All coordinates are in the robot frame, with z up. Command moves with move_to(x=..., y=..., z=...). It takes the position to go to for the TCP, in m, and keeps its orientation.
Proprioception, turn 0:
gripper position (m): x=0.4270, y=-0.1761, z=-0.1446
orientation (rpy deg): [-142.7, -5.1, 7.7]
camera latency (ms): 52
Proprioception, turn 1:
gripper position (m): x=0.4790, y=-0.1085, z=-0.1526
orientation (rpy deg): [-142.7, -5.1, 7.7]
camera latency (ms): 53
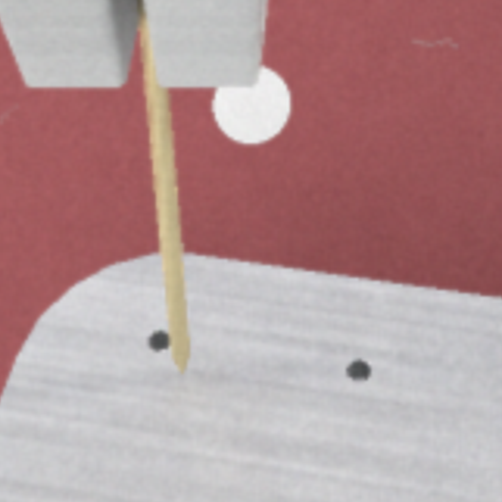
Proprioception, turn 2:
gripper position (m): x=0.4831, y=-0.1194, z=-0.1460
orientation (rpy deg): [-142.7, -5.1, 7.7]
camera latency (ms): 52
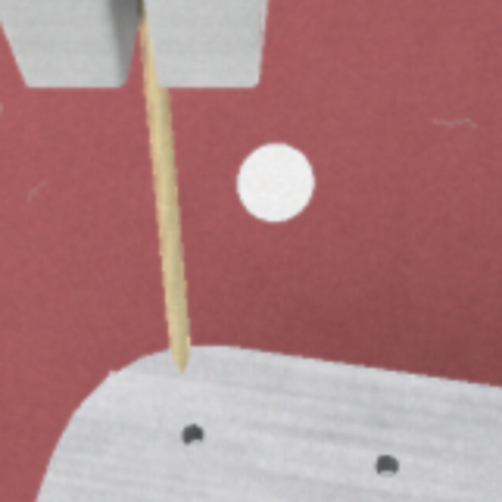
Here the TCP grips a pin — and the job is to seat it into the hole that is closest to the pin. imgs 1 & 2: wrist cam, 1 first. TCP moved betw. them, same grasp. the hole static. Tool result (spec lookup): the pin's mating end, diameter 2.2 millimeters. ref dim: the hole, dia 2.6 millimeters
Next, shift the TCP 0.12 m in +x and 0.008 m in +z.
move_to(x=0.6031, y=-0.1194, z=-0.1380)
